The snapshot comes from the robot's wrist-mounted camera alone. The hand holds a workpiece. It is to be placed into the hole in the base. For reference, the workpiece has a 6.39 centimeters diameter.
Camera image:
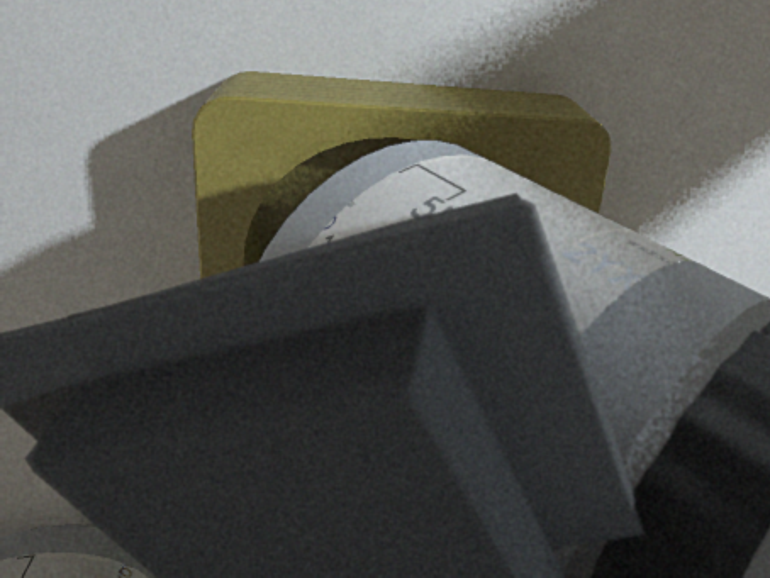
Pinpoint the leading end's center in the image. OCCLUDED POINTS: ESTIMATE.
(391, 283)

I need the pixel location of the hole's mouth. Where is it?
(388, 262)

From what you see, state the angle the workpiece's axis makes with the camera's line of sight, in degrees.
47.3

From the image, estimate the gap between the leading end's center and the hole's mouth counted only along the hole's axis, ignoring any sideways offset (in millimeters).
25.5

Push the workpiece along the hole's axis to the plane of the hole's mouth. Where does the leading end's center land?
(387, 228)

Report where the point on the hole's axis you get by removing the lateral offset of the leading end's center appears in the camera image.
(392, 321)

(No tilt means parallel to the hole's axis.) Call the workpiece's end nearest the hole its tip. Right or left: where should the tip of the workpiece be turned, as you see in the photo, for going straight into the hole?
right

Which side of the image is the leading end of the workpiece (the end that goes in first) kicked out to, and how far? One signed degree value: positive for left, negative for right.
32.3°

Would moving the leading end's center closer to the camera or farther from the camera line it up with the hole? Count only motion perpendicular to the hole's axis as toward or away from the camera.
Farther

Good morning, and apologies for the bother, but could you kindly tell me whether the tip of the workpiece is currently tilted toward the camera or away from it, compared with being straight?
Toward

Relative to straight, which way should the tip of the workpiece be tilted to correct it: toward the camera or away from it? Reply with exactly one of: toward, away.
away
